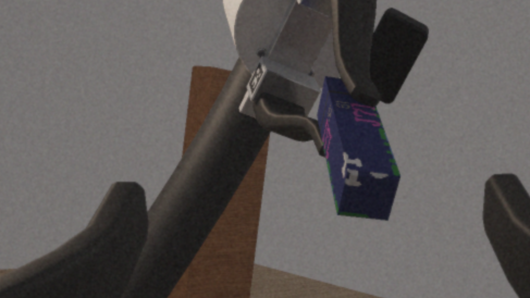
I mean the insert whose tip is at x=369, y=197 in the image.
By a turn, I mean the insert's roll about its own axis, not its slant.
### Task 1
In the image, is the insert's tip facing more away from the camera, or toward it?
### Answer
Toward
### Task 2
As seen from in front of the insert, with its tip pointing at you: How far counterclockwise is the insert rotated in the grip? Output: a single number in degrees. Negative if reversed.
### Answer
16
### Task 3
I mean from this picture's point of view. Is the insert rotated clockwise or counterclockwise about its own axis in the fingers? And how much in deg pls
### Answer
Counterclockwise, 16°
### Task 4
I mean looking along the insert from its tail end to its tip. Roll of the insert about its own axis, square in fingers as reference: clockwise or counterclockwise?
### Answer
Clockwise
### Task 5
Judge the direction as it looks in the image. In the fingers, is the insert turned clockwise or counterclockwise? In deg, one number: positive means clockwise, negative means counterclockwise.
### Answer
-16
